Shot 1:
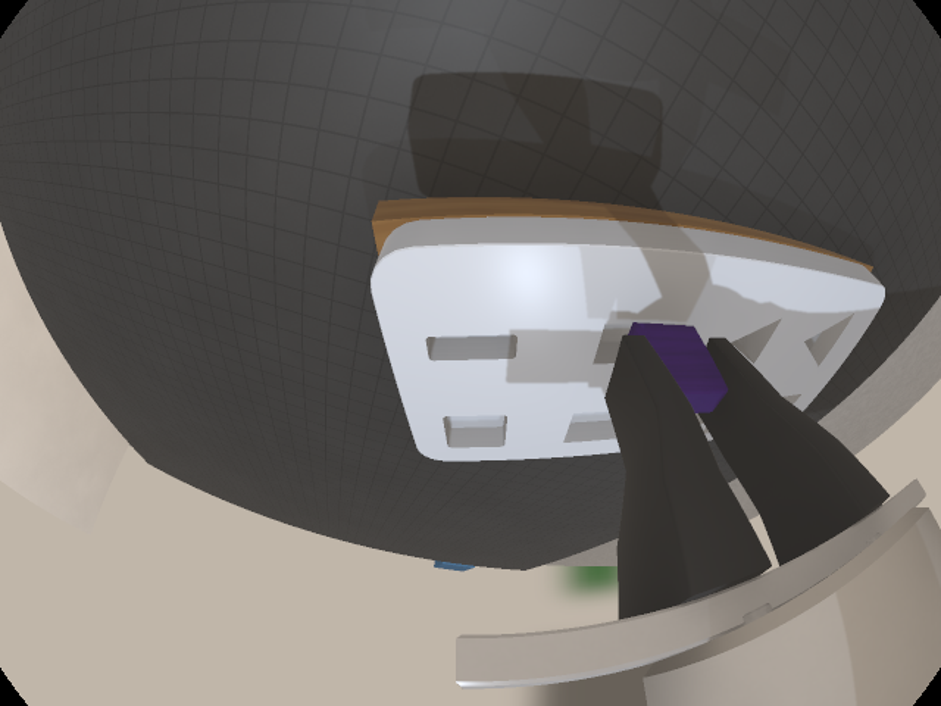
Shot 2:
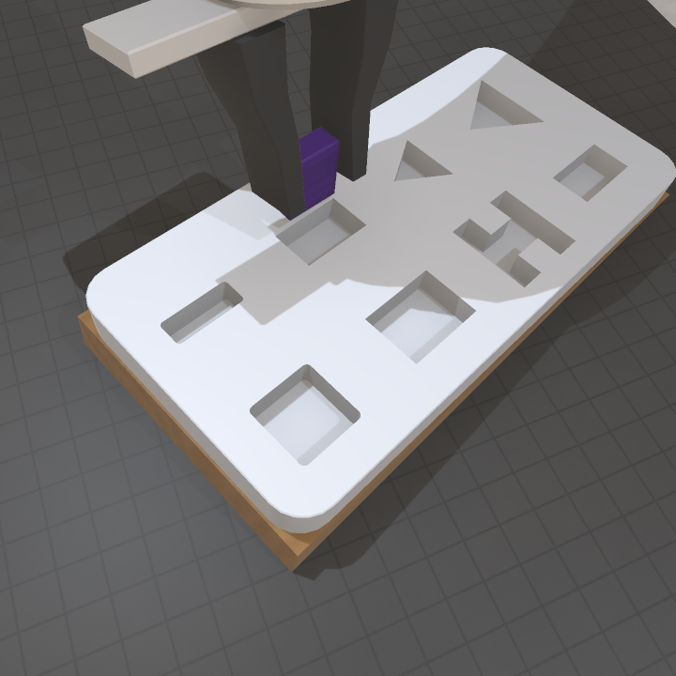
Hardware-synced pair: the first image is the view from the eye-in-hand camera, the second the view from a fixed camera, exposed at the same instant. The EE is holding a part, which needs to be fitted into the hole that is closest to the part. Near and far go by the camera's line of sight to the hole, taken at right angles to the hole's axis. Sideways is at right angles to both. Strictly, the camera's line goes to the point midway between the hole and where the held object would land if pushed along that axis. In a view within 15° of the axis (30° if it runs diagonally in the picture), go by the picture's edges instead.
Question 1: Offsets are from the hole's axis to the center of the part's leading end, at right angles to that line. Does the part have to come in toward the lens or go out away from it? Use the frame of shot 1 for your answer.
out

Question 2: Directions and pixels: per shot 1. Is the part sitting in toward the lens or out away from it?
in

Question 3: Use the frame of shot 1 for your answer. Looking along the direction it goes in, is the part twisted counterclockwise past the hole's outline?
No.

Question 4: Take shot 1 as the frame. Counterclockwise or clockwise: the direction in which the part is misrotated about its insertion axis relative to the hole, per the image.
clockwise

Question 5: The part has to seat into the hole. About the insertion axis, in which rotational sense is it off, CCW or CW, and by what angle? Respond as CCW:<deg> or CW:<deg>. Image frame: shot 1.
CW:2

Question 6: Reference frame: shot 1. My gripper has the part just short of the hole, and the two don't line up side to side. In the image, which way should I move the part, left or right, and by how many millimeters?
Left, 6.5 mm

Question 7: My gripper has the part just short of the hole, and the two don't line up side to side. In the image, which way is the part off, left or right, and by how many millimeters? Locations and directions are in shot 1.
Right, 6.5 mm

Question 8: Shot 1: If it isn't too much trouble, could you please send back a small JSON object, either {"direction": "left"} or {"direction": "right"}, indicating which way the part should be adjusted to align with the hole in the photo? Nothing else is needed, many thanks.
{"direction": "left"}
